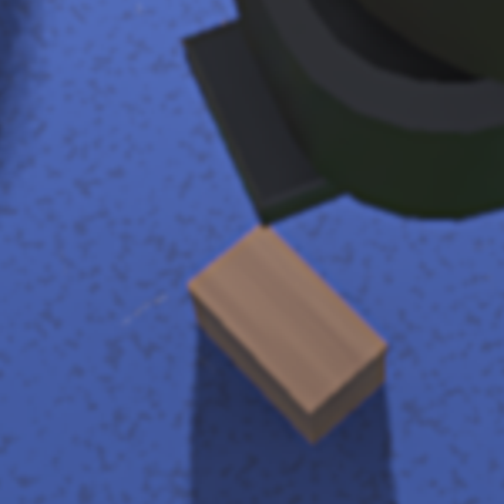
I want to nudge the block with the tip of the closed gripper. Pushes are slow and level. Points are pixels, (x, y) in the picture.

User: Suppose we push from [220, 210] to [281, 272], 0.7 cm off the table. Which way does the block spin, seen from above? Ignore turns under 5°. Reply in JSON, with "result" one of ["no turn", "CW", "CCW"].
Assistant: {"result": "CW"}
